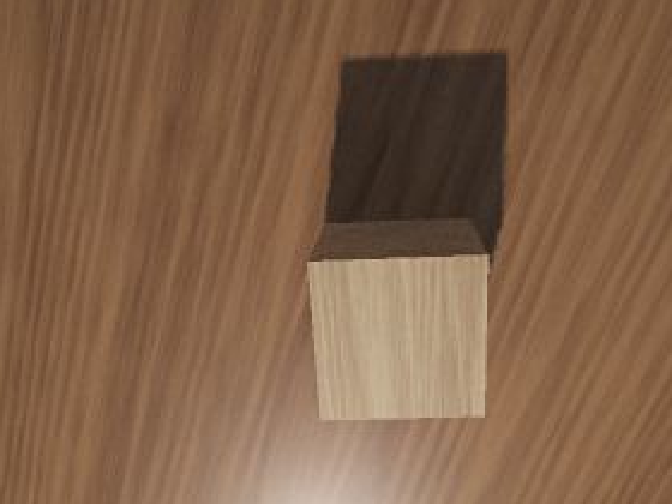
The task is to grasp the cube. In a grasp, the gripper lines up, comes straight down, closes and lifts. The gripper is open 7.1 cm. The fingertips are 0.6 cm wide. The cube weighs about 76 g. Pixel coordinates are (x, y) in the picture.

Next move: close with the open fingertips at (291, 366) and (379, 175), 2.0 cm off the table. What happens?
It slips out as the fingers close.
